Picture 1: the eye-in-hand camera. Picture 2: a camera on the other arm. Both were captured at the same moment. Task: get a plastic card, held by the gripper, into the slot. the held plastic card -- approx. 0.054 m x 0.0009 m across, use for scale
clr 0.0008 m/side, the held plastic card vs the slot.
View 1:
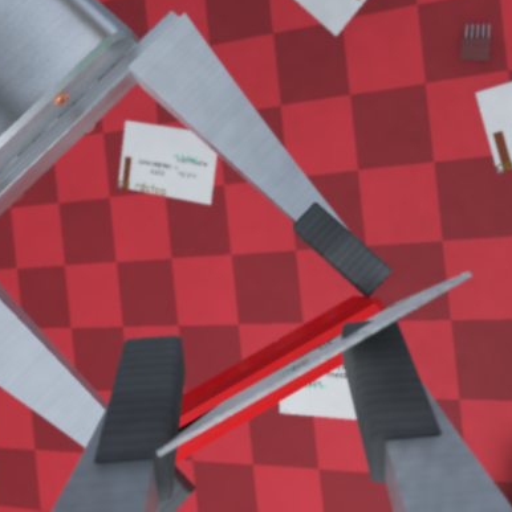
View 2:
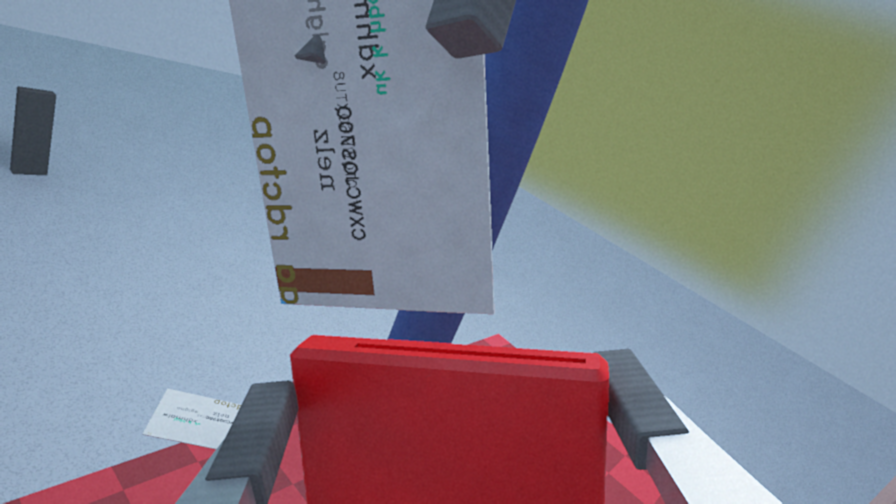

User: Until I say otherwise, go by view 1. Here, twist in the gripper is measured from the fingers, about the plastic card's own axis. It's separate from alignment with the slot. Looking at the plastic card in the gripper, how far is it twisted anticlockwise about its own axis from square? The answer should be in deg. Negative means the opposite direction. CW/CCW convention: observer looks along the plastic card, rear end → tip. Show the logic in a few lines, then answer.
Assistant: Across its tip, its midline runs from [226, 402] to [392, 306]
Square in the fingers, that would run from [215, 360] to [406, 346]
So it's rolled about 25° anticlockwise
Answer: 25
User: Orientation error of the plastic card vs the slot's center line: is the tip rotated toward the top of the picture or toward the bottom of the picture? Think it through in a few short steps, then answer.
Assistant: Tip at [310, 353]
50 mm back along its center line: [313, 357]
If it were straight, that would be at [322, 375]
The difference has a component of 18.4 px toward the top of the picture
At about 5.17 px/mm, that's 18.4 / 5.17 = 3.6 mm
Its rear end leans asin(3.6 / 50) = 4° that way, so its tip points toward the bottom of the picture
Answer: Down
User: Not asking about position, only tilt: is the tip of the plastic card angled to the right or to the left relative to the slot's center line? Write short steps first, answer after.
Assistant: Tip at [310, 353]
50 mm back along its center line: [313, 357]
If it were straight, that would be at [322, 375]
The difference has a component of 8.4 px to the left
At about 5.03 px/mm, that's 8.4 / 5.03 = 1.7 mm
Its rear end leans asin(1.7 / 50) = 2° that way, so its tip points to the right
Answer: Right
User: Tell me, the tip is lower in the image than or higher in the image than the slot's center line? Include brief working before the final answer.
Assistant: Tip at [310, 353], slot at [252, 390]
Gap along the axis ≈ 10.6 mm
Pushed straight in, it lands at [309, 350]
Its miss has a component of 40.2 px toward the top of the picture
Scale that way ≈ 3.65 px/mm
Offset = 40.2 / 3.65 = 11.0 mm
Answer: Higher
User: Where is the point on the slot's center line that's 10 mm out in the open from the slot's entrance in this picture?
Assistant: [250, 395]
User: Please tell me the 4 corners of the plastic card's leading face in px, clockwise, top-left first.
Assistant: [225, 400], [392, 304], [393, 307], [227, 403]
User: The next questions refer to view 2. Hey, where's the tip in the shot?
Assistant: [382, 308]
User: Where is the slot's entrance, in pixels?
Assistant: [464, 352]
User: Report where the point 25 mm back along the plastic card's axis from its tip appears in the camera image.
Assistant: [371, 206]
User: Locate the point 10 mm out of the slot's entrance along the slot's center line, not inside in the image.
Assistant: [463, 312]
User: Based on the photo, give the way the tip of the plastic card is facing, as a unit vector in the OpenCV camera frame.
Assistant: [0.06, 0.95, 0.30]
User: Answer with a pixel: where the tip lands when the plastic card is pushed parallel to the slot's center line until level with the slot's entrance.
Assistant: [385, 350]
